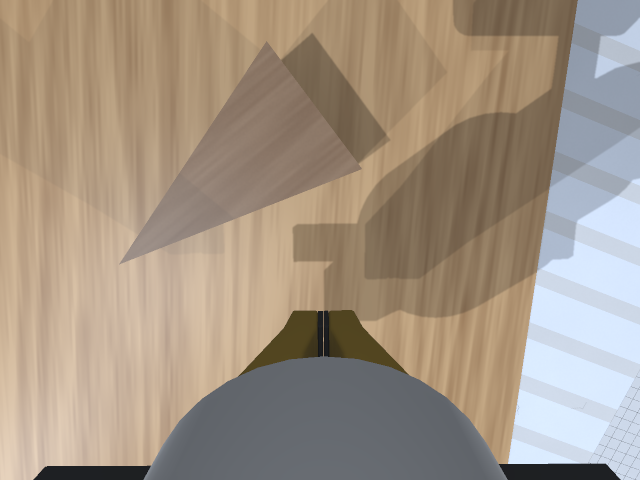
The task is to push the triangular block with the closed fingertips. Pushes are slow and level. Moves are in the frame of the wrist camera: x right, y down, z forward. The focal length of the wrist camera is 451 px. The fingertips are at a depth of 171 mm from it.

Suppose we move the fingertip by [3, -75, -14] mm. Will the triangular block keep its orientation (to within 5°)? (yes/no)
no
